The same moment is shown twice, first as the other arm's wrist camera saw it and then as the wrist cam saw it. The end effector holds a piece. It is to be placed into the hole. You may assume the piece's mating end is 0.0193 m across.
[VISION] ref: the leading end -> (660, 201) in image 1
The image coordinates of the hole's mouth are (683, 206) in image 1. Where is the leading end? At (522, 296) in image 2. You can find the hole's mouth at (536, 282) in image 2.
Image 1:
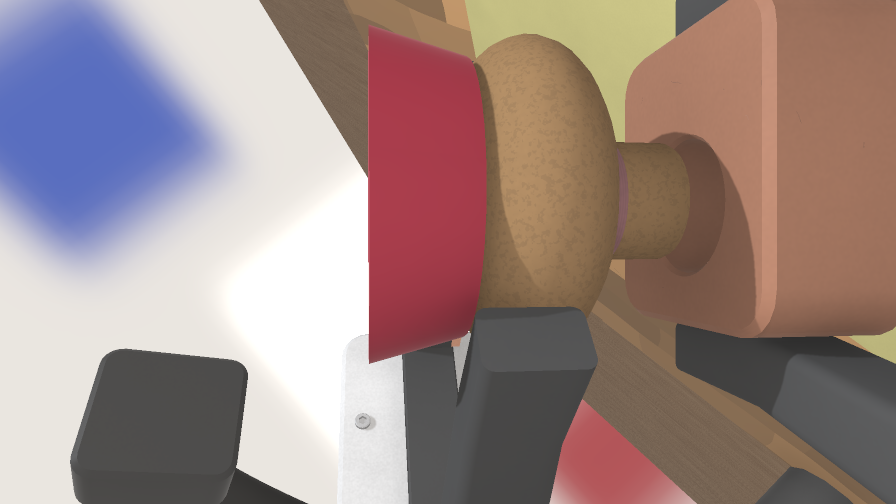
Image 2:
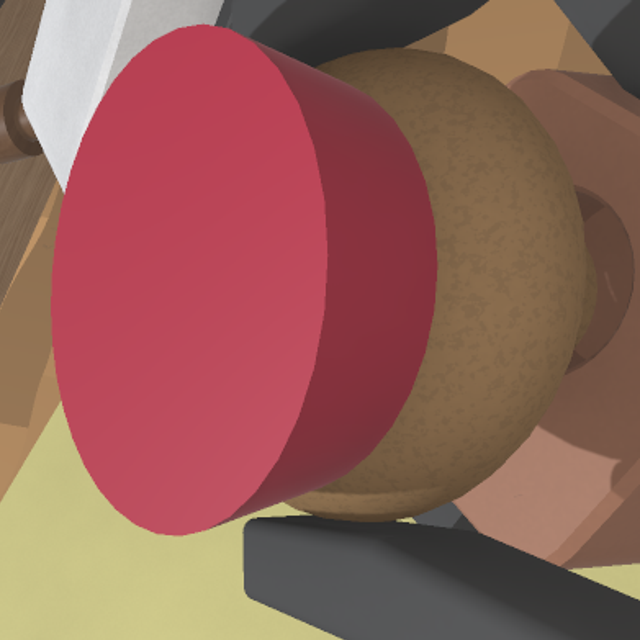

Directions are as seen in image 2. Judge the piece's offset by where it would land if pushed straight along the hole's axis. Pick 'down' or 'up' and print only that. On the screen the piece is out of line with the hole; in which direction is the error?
down

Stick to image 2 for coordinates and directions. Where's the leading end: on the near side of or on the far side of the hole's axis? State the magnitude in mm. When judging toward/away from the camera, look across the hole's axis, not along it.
1 mm to the near side

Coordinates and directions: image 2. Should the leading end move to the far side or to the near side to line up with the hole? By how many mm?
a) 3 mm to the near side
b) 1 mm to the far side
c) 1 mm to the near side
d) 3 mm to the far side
b

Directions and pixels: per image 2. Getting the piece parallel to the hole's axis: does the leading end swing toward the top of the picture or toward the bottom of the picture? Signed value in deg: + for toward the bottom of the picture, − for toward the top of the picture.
0
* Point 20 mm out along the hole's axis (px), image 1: (566, 204)
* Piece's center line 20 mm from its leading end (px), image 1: (545, 200)
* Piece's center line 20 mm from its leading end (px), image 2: (382, 293)
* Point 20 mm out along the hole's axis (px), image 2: (399, 279)
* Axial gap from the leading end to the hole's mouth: 3 mm
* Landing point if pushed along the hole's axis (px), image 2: (542, 296)
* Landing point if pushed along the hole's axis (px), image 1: (677, 201)

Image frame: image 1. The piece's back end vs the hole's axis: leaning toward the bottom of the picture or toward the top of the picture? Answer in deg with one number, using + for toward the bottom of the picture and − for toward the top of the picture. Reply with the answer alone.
0
